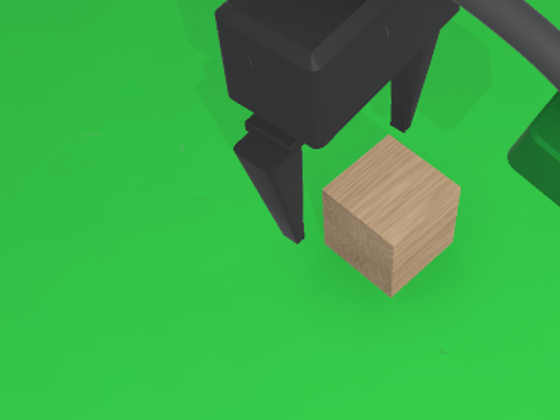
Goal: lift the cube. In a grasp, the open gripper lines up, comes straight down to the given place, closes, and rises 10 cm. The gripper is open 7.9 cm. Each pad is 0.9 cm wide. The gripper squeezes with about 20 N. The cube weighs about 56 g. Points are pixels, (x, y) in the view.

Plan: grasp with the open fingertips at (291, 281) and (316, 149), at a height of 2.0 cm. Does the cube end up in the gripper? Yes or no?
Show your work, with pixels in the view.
Way in: clear.
Between the pads: nothing. They close 0.5 cm to the side of it.
Answer: No
